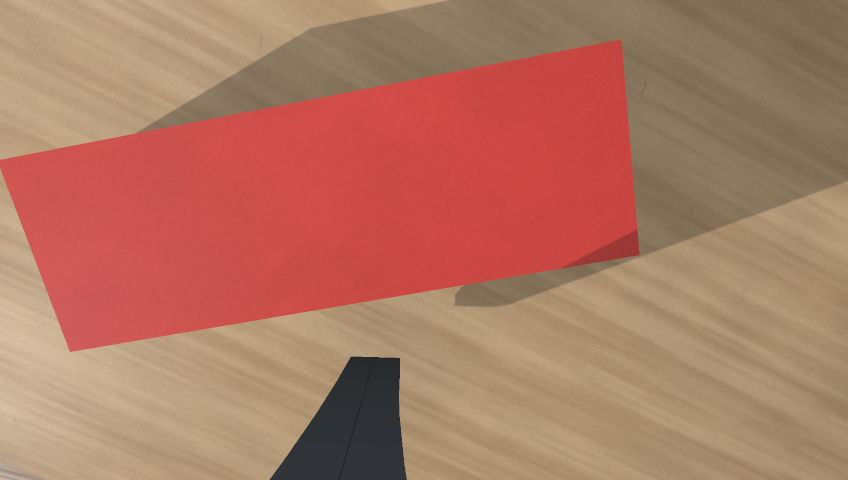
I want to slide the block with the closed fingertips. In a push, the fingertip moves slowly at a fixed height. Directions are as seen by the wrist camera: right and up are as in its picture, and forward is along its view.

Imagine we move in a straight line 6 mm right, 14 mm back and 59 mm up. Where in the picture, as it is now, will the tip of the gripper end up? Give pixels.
(392, 145)

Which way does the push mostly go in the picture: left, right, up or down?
up

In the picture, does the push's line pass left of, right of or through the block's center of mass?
Right of it

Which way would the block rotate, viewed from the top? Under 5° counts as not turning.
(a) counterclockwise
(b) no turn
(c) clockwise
a

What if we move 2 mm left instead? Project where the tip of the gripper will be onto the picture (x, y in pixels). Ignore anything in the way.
(369, 361)
